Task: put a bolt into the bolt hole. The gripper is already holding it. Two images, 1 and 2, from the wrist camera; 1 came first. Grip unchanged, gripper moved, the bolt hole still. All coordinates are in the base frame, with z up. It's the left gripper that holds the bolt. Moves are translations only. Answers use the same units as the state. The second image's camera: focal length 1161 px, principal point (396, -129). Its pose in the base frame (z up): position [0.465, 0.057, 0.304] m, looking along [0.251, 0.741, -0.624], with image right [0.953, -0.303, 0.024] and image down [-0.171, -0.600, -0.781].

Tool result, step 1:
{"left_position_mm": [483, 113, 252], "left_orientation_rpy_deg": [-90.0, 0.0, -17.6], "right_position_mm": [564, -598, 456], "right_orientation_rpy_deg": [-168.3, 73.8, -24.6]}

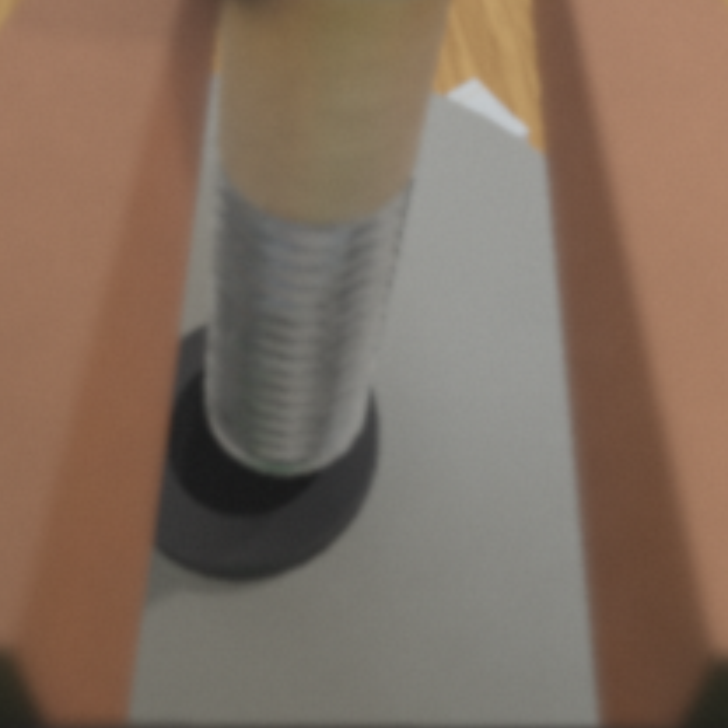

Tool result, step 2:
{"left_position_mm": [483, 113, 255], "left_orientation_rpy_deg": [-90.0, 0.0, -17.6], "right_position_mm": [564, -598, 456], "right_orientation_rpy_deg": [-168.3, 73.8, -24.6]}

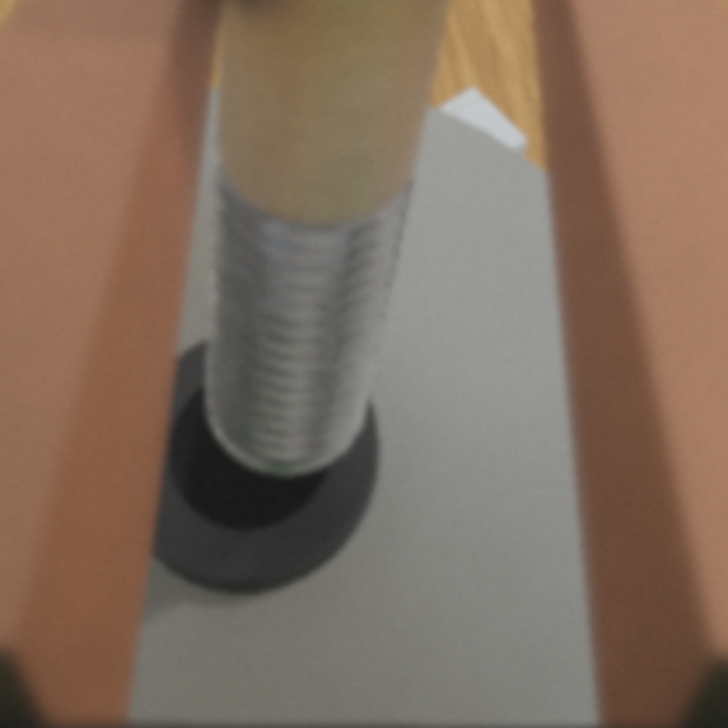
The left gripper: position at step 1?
[483, 113, 252]
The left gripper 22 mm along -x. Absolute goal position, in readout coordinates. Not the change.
[461, 113, 255]
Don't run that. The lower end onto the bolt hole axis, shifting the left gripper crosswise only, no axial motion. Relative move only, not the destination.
[-4, 2, 0]
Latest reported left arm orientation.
[-90.0, 0.0, -17.6]
